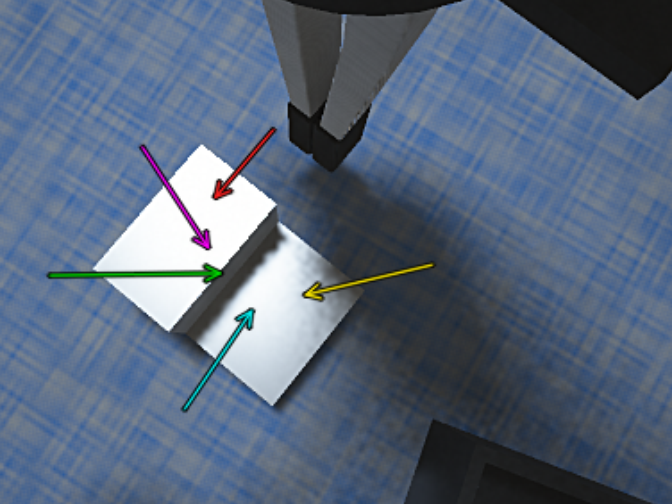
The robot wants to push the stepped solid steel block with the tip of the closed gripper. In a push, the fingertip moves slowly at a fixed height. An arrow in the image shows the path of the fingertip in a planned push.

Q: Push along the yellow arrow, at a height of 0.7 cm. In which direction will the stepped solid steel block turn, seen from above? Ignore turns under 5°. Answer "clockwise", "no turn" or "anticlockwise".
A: clockwise
